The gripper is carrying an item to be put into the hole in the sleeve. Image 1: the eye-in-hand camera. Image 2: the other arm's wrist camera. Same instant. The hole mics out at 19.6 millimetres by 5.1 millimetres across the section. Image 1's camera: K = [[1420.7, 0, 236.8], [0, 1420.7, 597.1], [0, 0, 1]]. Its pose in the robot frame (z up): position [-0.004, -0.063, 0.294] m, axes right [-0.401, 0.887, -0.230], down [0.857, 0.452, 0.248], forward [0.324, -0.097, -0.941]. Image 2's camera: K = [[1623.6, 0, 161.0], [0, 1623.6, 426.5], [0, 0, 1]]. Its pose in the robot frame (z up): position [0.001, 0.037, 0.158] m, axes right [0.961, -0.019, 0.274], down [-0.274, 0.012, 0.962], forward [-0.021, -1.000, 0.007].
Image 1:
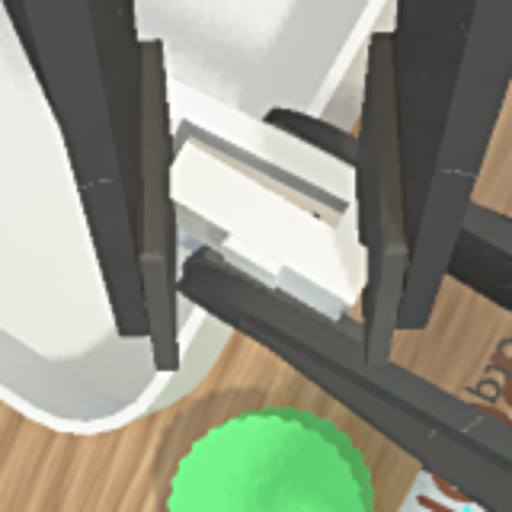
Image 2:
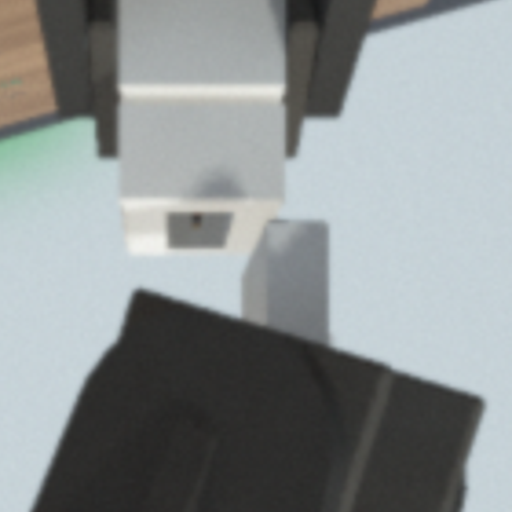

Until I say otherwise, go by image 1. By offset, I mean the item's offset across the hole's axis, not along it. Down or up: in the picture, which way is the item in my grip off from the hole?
down
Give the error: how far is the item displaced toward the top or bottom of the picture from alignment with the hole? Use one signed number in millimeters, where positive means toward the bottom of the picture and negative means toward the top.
+8.0 mm
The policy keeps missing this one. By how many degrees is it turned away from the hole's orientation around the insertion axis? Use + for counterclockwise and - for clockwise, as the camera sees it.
-3°
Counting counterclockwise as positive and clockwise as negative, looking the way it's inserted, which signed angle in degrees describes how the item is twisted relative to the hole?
-3°
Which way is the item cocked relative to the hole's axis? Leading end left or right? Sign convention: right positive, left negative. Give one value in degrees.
-4
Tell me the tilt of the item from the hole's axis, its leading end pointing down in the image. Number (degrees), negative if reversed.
-2
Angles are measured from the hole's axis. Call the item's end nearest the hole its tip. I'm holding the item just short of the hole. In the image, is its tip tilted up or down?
Up
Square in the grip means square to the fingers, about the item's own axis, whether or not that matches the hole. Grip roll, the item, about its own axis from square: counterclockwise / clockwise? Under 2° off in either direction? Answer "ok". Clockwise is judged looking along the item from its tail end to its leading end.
clockwise
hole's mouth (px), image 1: (254, 182)
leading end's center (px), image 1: (267, 255)
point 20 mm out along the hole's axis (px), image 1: (241, 122)
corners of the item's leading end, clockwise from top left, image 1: (197, 188), (358, 283), (336, 321), (175, 227)
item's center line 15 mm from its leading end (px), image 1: (269, 225)
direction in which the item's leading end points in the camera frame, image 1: [0.01, -0.06, 1.00]
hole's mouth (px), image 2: (197, 232)
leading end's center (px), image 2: (281, 247)
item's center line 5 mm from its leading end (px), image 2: (282, 311)
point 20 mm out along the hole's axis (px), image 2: (198, 479)
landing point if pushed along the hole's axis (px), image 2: (281, 222)
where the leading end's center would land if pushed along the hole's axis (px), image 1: (268, 259)
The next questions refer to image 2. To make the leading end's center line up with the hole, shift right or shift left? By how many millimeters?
left, 6.6 mm
